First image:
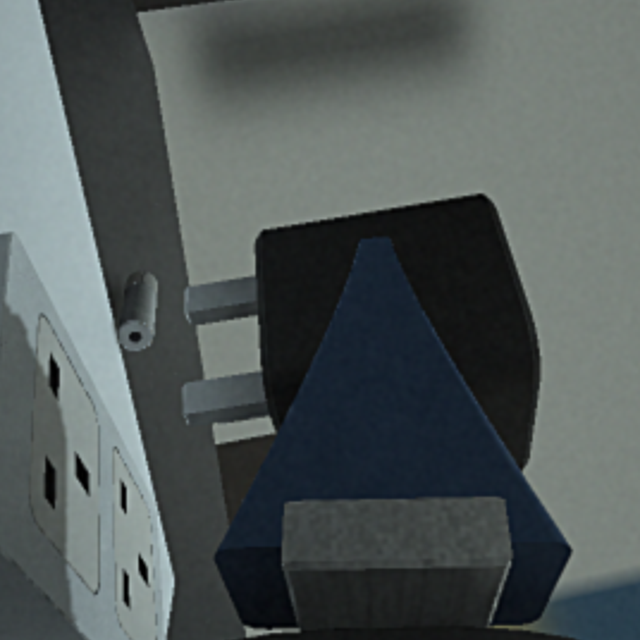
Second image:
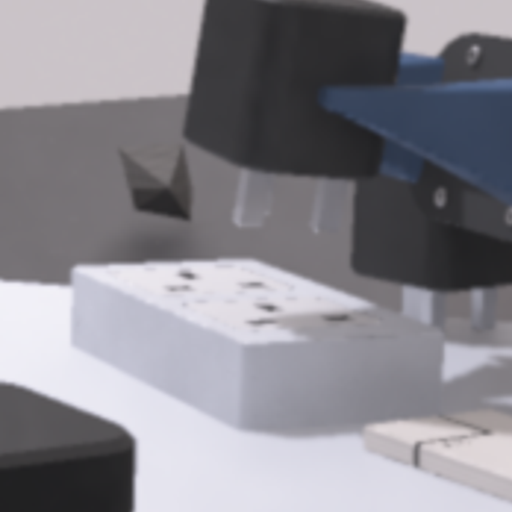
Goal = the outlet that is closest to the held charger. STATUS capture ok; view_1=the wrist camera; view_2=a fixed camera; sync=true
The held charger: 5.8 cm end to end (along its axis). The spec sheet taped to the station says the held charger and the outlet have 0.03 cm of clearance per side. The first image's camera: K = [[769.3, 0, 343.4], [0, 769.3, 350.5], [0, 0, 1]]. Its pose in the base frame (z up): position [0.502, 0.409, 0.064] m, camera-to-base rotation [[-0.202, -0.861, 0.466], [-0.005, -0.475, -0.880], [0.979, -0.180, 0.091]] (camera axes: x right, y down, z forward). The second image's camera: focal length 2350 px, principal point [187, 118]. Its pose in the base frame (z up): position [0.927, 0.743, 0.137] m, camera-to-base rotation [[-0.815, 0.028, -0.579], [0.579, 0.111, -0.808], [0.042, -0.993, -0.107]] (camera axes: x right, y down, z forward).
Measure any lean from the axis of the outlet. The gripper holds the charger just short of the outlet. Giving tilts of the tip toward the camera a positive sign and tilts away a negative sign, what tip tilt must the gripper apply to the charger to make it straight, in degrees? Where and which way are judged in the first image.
+7°

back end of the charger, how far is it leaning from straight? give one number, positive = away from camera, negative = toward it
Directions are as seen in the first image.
-7°

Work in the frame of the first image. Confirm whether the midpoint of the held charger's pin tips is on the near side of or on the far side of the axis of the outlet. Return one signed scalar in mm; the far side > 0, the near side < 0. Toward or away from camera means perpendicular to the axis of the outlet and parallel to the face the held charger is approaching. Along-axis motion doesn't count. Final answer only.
0.9

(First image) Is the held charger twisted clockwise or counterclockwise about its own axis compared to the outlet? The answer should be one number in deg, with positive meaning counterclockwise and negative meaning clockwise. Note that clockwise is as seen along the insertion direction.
0
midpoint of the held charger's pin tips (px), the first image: [200, 383]
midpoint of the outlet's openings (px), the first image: [70, 454]
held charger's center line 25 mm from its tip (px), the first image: [333, 362]
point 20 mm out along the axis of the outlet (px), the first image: [179, 433]
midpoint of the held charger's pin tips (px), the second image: [268, 218]
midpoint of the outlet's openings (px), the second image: [282, 313]
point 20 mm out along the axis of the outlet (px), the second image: [285, 235]
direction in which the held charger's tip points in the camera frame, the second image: [-0.16, 0.98, 0.14]
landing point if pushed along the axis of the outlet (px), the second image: [264, 317]
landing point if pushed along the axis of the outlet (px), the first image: [63, 409]

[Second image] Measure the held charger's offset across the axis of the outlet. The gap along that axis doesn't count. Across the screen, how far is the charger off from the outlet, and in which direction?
4.6 mm to the left
